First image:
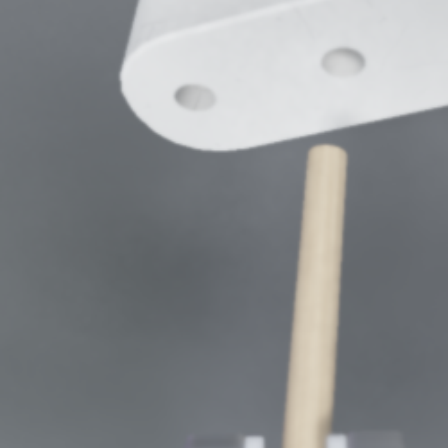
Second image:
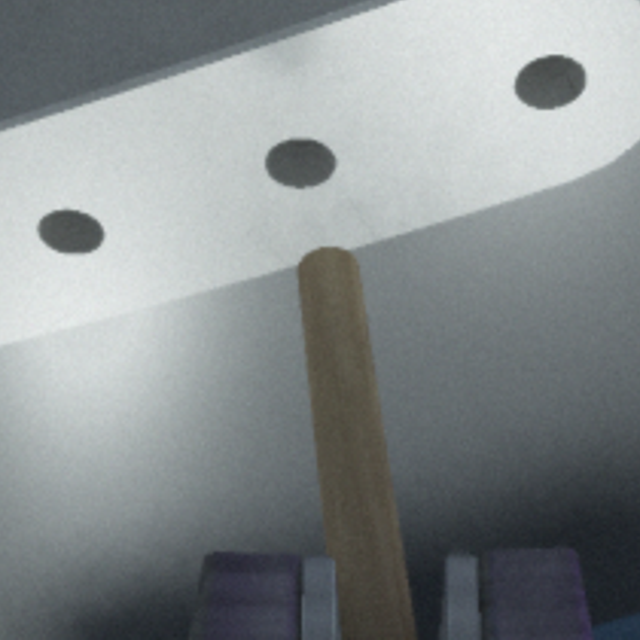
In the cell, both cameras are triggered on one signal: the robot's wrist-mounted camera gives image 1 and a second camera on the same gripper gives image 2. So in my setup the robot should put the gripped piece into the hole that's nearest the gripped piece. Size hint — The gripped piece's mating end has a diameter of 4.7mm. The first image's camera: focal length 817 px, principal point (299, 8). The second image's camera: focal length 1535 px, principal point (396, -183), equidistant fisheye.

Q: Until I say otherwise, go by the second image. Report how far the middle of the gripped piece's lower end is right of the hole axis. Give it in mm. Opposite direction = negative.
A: 2.0
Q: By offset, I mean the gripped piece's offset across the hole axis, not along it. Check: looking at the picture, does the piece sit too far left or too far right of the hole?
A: Too far right
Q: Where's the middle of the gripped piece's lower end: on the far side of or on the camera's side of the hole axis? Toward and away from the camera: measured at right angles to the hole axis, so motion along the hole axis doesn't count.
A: camera's side
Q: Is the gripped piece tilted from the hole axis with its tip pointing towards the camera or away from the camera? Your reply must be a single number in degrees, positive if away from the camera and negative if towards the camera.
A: 8
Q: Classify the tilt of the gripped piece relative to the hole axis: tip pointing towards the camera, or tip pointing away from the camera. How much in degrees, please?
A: away, 8°
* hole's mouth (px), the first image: (343, 62)
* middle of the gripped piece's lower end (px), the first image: (327, 155)
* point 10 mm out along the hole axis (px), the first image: (344, 122)
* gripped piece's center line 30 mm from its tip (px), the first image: (308, 424)
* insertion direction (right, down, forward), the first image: [0.03, -0.69, 0.72]
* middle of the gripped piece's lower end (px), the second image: (328, 269)
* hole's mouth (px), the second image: (300, 163)
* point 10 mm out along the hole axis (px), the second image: (302, 253)
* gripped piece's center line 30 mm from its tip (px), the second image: (369, 584)
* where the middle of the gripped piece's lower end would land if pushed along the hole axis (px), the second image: (323, 146)
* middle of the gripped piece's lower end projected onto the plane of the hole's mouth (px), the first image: (327, 72)
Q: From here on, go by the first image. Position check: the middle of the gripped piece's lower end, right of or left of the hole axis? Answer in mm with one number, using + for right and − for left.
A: -2.1
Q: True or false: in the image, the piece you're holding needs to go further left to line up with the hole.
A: False
